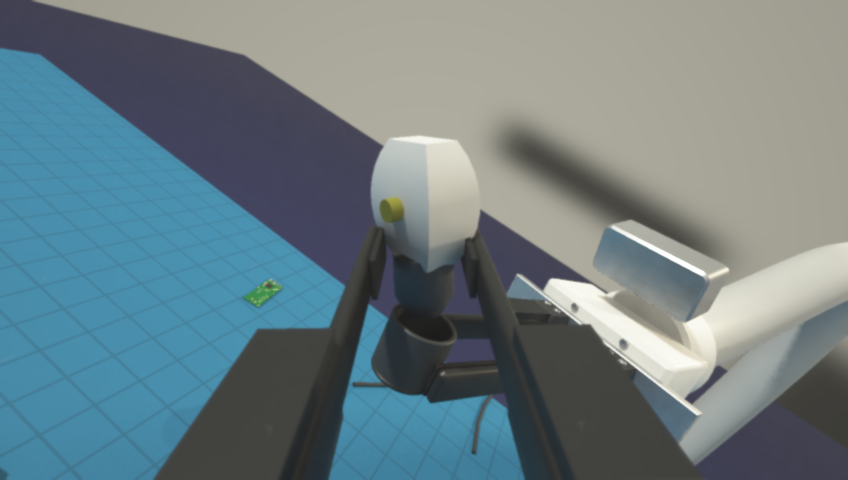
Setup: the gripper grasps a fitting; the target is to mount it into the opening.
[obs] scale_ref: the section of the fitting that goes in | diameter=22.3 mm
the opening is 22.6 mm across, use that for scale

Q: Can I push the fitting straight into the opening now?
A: Not yet. Tilt the fitting's rear end 22.0° right and 7.3° away from the camera, pivoting on its tip. Shift the fitting 2 mm right and 3 mm towards the camera. Then slide it straight in.
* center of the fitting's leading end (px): (424, 308)
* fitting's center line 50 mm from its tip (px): (422, 178)
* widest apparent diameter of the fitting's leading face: 40 px
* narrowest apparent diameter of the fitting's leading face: 20 px
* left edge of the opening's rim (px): (398, 308)
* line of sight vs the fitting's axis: 59.7°
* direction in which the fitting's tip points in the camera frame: [0.01, 0.94, 0.34]
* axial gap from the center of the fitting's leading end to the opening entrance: 3 mm
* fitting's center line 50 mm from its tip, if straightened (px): (479, 188)
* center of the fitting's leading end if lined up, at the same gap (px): (428, 314)
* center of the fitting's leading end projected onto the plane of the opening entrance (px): (421, 315)
